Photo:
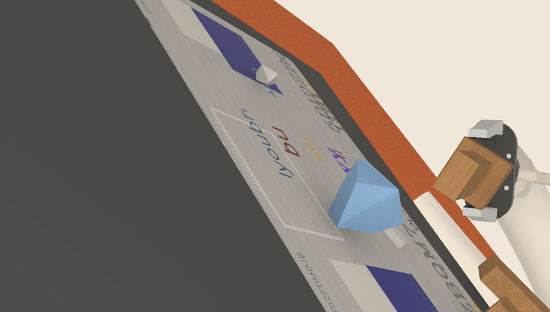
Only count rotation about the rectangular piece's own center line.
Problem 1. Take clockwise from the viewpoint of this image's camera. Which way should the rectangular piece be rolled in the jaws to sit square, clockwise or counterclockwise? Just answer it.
counterclockwise

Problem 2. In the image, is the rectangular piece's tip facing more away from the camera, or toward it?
toward
